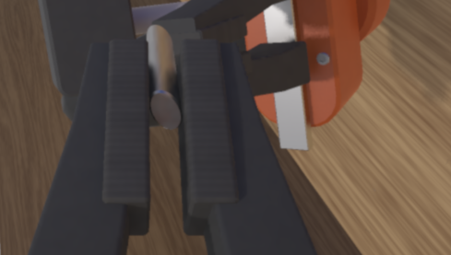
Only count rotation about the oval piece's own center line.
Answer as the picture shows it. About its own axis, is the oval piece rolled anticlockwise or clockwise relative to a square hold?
anticlockwise

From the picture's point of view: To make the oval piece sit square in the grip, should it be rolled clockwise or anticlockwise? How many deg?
clockwise, 23.6°

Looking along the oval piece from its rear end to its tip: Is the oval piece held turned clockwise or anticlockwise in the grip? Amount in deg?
anticlockwise, 23.6°
